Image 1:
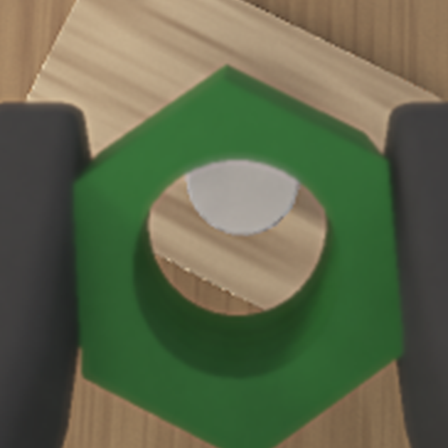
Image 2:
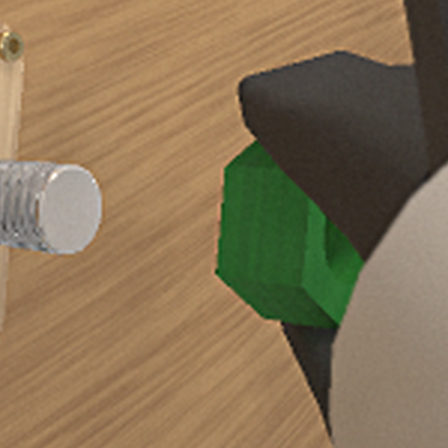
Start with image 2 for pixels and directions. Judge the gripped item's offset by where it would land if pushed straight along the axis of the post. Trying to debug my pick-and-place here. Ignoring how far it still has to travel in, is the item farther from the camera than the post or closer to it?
Farther
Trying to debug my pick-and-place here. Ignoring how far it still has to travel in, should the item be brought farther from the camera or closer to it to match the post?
Closer
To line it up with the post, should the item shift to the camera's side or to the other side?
the camera's side
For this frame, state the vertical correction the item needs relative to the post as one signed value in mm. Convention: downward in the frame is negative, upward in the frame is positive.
-1.0 mm
